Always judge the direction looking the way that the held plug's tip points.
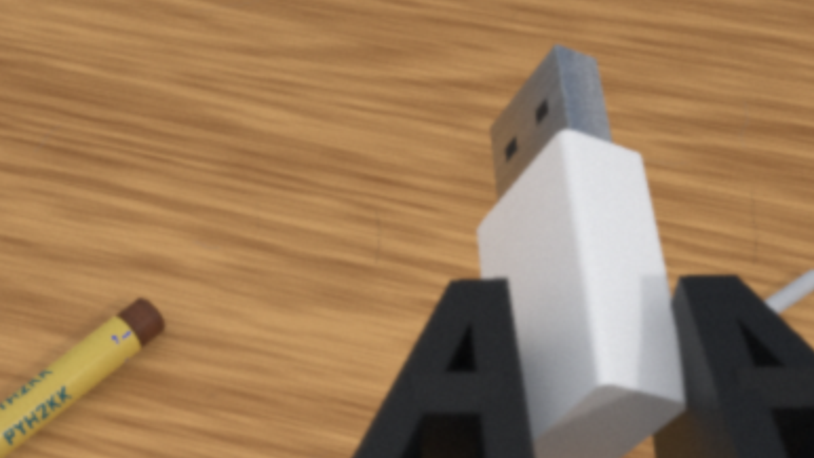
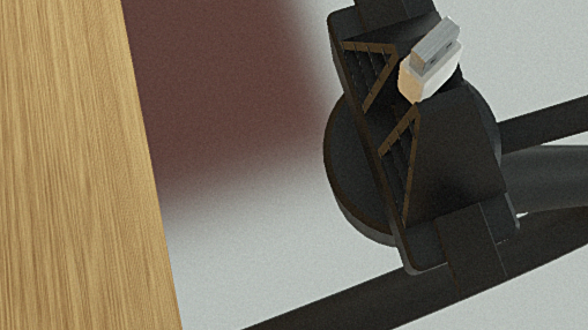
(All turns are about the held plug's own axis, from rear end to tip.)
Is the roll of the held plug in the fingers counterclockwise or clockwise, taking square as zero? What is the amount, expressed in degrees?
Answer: clockwise, 26 deg

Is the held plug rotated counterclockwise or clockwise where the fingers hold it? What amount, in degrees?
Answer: clockwise, 26 deg
